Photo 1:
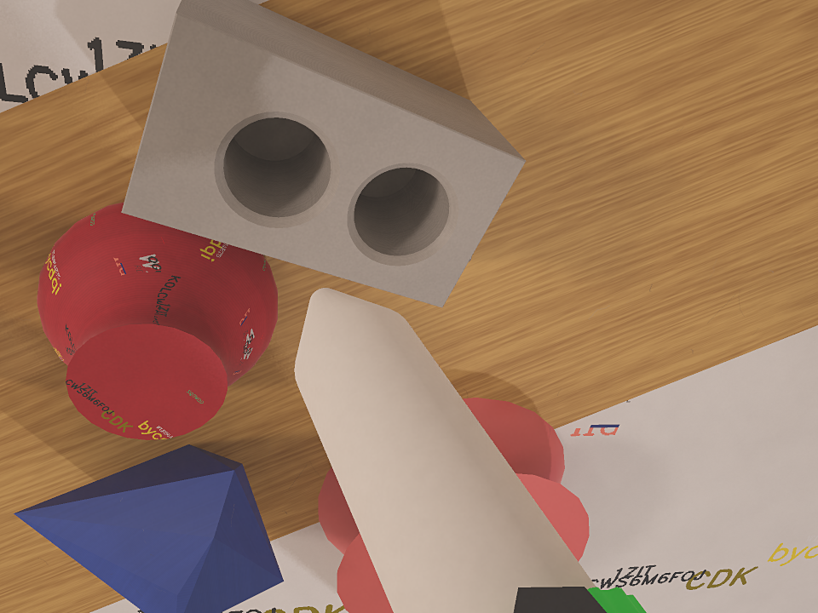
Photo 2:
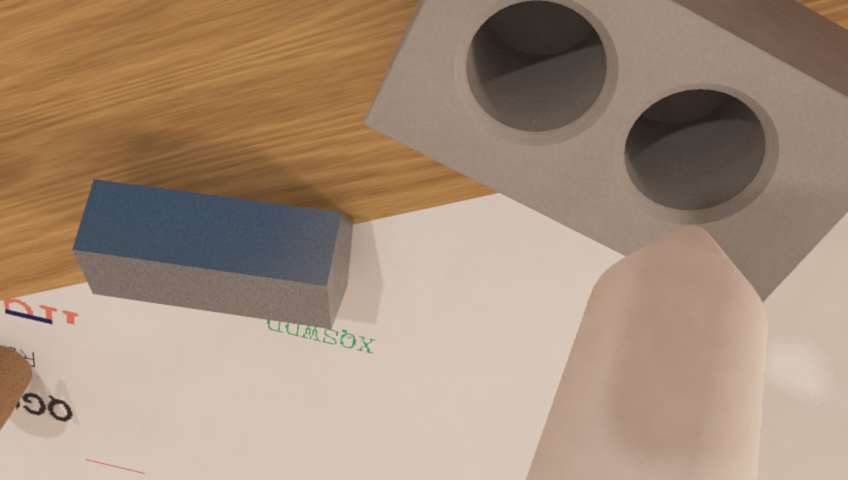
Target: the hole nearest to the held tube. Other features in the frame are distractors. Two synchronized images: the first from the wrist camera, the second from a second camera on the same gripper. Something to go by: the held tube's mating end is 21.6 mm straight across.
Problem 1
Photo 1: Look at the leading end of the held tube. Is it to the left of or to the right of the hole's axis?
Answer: right
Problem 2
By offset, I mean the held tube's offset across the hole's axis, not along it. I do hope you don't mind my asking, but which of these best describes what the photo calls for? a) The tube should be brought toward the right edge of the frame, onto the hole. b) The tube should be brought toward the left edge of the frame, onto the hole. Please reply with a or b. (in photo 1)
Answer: b
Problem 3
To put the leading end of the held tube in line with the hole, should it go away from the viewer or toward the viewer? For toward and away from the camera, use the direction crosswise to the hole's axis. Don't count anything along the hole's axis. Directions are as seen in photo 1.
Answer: toward
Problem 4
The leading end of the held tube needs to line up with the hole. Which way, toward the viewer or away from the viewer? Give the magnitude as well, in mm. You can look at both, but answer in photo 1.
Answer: toward, 9.1 mm
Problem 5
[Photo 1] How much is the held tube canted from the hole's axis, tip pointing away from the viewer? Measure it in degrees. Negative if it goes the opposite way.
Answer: -1
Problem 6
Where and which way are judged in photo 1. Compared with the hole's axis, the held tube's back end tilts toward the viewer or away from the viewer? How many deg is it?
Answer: away, 1°
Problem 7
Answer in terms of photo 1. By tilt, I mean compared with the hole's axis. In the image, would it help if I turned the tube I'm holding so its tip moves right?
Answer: Yes
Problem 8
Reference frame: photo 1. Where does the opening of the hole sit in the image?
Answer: (278, 172)
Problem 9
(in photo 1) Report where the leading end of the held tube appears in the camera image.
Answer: (323, 299)
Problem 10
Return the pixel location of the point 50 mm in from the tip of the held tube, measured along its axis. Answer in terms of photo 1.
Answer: (431, 492)
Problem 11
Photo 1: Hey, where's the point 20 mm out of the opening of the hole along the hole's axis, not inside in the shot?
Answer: (282, 209)
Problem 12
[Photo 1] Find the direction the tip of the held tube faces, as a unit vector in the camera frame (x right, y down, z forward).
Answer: [-0.39, -0.53, 0.75]
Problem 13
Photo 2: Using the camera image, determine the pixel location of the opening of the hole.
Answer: (694, 157)
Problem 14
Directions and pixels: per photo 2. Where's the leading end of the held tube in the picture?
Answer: (691, 241)
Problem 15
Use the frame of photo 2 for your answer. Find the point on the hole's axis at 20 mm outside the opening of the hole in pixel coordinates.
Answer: (706, 214)
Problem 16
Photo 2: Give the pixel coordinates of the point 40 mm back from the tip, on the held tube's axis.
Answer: (650, 436)
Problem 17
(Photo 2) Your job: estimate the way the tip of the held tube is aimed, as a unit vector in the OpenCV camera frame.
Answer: [0.34, -0.51, 0.79]
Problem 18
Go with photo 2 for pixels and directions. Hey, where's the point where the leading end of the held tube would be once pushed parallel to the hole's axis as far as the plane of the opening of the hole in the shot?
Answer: (669, 110)
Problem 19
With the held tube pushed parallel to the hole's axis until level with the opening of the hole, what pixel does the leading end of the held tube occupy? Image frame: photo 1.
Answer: (307, 205)
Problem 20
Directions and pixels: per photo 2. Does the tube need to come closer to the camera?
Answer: No.
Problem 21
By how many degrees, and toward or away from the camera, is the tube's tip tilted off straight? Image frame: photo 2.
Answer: 4 degrees, away from the camera.
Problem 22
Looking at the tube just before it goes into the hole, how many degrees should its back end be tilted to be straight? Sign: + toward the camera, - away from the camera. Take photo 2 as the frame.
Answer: -4°
